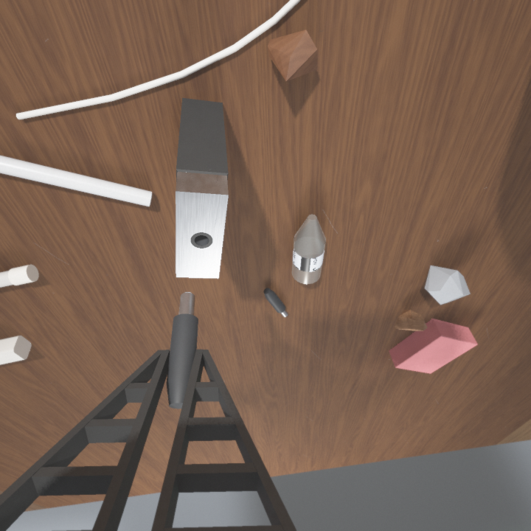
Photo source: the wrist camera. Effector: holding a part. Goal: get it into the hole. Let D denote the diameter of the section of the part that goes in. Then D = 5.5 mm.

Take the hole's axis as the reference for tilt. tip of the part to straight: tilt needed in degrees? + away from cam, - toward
+5°
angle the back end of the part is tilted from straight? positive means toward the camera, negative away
-5°
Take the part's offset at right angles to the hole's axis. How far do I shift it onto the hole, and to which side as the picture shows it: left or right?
5 mm to the right
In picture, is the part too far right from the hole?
No
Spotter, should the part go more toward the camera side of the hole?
Yes
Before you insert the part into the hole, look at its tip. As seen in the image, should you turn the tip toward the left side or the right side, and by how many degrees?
The left side, 2 degrees
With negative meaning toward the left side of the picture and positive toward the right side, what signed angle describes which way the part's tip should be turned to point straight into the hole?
-2°
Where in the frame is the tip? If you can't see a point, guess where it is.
(188, 294)
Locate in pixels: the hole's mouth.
(201, 240)
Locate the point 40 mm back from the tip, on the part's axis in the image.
(179, 400)
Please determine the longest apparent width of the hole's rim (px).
15 px
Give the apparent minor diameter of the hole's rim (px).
10 px
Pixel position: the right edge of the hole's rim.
(209, 240)
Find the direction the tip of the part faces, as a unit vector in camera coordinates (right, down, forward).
[-0.06, -0.79, 0.61]
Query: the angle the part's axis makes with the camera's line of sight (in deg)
57 degrees
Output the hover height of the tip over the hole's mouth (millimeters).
26 mm
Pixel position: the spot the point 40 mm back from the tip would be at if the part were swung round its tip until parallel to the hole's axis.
(184, 396)
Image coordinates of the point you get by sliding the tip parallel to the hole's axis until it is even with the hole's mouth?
(189, 247)
